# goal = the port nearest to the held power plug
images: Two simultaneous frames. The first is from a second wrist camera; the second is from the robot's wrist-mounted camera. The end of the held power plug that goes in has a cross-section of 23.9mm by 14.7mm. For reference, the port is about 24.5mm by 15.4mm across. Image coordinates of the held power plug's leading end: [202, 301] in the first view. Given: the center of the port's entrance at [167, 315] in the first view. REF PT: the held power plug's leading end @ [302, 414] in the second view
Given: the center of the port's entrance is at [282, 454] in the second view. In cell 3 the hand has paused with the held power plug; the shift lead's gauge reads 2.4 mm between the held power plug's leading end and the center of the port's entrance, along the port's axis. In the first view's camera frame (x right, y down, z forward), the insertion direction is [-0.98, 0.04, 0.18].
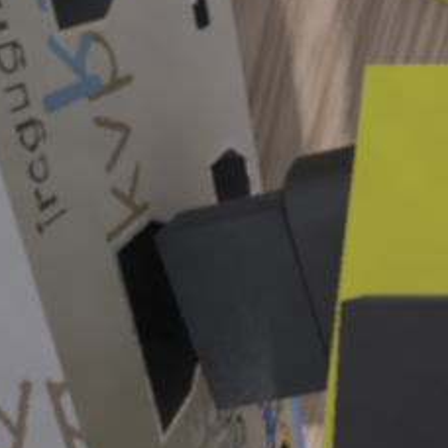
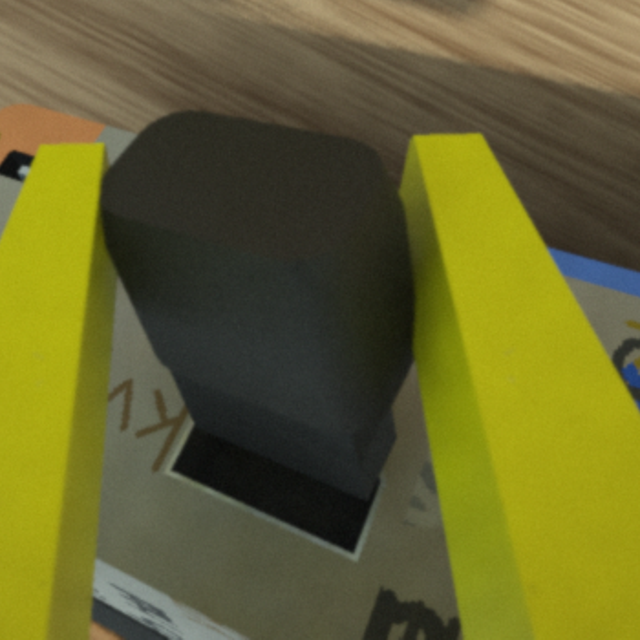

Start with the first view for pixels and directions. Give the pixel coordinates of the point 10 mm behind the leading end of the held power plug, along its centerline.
[276, 285]

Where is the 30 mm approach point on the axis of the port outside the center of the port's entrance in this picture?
[411, 312]

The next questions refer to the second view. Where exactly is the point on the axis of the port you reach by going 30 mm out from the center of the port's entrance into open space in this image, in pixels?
[258, 342]

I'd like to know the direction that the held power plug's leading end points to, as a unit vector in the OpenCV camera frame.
[0.26, 0.71, 0.66]

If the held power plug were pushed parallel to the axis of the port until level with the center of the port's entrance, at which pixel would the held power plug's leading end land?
[304, 422]

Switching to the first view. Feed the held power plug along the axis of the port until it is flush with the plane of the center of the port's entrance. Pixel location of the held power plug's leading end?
[184, 301]

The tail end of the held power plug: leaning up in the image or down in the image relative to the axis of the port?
up

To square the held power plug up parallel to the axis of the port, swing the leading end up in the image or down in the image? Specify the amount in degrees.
10° up

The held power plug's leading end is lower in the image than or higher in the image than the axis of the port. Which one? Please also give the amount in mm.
1.7 mm higher

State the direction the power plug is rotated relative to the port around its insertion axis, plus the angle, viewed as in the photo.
clockwise, 3°

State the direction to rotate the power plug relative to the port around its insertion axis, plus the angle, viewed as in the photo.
counterclockwise, 3°

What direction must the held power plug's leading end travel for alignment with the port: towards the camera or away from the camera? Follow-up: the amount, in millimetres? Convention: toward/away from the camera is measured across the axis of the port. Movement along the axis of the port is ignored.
4.8 mm towards

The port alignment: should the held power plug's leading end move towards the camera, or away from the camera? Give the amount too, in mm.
4.8 mm towards

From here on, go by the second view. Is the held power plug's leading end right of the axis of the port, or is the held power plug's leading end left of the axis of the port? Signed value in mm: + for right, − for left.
3.5

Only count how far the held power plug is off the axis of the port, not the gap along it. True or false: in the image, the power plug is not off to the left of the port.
True
